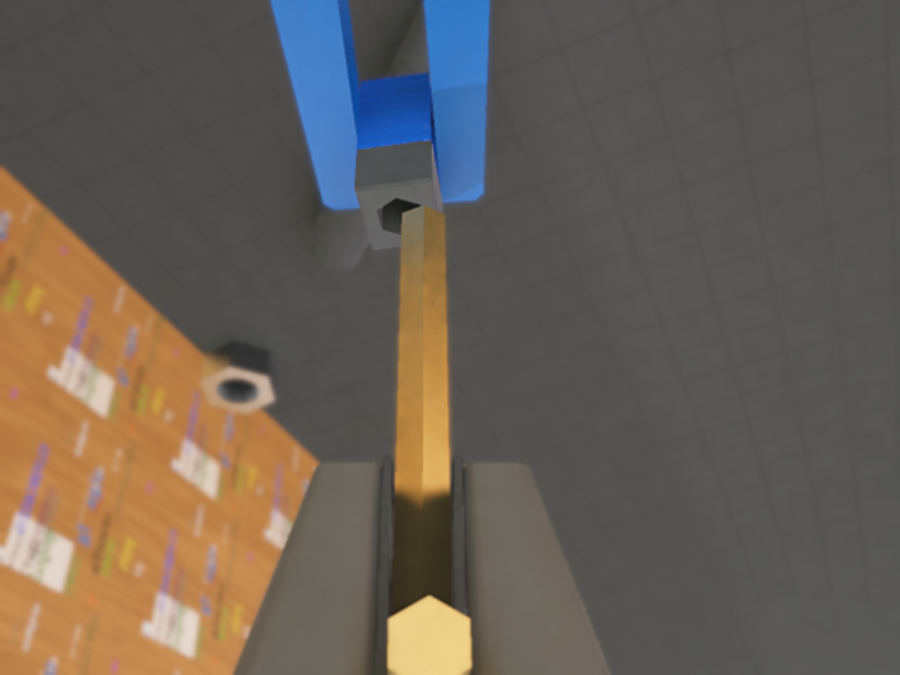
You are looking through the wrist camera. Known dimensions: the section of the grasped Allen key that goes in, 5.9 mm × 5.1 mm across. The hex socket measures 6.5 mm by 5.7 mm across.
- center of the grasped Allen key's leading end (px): (423, 220)
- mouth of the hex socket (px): (400, 217)
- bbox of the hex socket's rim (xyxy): [377, 198, 424, 235]
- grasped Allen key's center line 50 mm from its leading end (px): (421, 643)
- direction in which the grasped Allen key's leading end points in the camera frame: [-0.02, -0.81, 0.59]
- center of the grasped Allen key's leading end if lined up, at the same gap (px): (400, 241)
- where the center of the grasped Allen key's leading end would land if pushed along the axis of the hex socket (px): (422, 196)

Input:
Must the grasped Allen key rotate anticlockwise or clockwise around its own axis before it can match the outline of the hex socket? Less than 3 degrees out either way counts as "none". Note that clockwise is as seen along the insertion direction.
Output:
anticlockwise

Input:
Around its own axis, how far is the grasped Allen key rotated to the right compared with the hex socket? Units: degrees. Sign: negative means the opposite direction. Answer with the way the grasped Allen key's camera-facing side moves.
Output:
11

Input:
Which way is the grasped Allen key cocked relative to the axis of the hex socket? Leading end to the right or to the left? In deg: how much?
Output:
right, 1 degree

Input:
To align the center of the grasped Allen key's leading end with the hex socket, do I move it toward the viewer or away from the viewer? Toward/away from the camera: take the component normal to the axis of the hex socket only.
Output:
away

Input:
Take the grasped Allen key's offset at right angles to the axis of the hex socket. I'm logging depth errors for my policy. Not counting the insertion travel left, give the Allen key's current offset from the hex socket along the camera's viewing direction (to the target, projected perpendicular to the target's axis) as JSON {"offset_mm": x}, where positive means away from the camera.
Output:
{"offset_mm": -3.4}

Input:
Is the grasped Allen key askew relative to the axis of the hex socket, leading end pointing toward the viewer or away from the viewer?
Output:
toward
